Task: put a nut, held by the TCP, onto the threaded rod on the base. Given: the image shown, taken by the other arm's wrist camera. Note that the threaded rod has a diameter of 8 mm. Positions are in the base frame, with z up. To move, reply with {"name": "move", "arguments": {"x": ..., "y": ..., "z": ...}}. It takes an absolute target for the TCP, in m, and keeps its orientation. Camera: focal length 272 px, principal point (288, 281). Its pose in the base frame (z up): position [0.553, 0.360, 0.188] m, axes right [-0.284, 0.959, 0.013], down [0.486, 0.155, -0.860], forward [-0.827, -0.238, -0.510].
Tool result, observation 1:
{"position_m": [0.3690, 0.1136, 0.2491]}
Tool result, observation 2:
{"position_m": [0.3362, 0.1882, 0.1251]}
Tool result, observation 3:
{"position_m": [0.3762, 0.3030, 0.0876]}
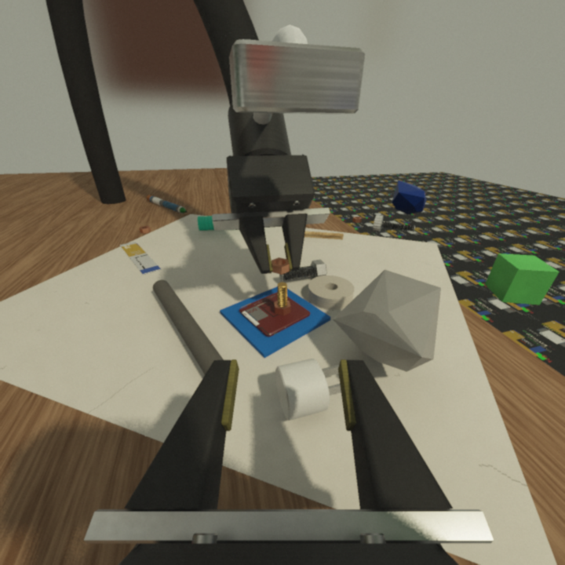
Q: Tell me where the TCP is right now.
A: [0.3762, 0.3030, 0.0876]
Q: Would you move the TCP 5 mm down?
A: {"name": "move", "arguments": {"x": 0.3762, "y": 0.3030, "z": 0.0826}}
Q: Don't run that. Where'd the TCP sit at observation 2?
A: [0.3362, 0.1882, 0.1251]
